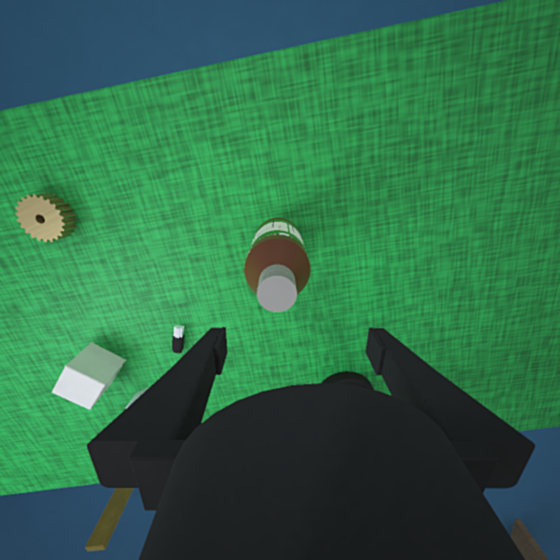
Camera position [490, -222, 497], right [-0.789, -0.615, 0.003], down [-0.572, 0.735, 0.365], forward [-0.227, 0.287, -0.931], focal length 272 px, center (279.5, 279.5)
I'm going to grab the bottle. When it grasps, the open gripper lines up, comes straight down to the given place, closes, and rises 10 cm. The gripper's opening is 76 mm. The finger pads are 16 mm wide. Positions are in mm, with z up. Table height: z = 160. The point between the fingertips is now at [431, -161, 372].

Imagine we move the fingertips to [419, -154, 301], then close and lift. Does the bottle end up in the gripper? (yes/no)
no

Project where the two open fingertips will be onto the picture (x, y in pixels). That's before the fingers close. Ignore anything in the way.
[249, 302] and [344, 303]

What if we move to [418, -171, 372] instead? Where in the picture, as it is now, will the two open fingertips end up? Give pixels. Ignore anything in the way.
[255, 338] and [395, 339]

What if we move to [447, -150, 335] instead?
[206, 306] and [320, 307]

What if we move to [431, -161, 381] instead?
[223, 350] and [372, 350]

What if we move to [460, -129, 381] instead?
[141, 361] and [288, 361]
